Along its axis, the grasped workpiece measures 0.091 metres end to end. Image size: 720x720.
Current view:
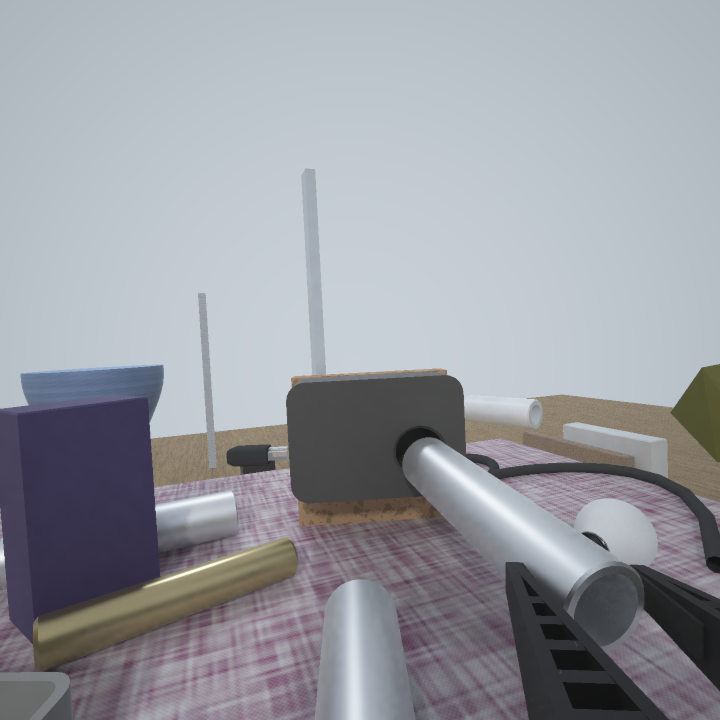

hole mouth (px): (420, 452)
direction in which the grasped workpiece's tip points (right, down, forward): [-0.25, -0.12, 0.96]
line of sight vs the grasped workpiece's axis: 31°
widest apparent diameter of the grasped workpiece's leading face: 51 px
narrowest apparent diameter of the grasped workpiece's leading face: 45 px
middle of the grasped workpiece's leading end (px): (426, 462)
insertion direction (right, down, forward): [-0.03, -0.04, 1.00]
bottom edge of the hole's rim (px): (420, 477)
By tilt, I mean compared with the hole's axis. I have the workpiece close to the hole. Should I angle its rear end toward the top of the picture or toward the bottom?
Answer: Top
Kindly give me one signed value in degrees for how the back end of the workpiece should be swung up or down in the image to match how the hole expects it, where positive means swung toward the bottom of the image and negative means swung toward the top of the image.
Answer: -5°
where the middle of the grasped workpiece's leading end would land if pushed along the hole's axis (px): (420, 455)
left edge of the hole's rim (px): (396, 453)
